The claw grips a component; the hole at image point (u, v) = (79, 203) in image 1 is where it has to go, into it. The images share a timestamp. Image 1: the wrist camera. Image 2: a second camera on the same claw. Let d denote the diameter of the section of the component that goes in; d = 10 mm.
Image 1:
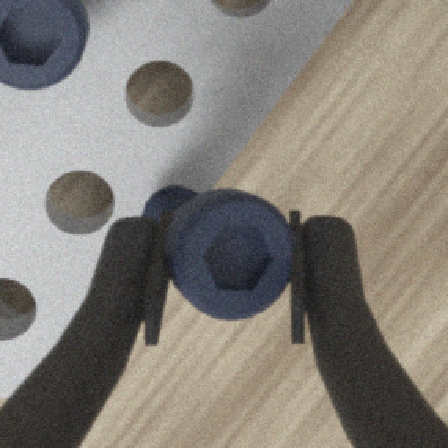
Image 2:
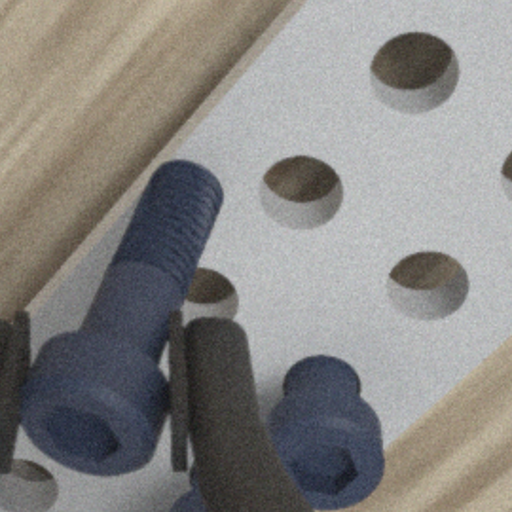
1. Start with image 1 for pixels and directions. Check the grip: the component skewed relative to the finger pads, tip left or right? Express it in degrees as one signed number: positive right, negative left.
-18

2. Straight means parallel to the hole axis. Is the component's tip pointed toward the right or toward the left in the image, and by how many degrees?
Toward the left, 10°

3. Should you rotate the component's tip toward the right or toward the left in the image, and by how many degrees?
Toward the right, 10°

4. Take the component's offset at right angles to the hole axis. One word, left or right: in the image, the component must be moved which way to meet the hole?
left

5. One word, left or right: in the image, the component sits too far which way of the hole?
right

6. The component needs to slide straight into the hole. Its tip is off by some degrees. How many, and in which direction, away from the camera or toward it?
15 degrees, away from the camera.
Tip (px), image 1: (172, 215)
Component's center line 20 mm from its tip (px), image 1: (201, 234)
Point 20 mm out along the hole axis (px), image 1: (69, 255)
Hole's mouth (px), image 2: (301, 193)
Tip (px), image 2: (187, 187)
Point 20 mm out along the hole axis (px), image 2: (301, 275)
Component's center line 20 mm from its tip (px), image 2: (139, 298)
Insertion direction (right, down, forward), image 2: [0.08, -0.40, 0.91]
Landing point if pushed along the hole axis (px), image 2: (189, 176)
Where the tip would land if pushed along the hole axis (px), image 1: (172, 208)

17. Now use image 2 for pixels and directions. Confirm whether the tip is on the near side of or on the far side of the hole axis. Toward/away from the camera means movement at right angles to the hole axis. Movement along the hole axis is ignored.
Near side

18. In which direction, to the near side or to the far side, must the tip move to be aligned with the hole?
Far side

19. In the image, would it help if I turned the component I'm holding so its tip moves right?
No
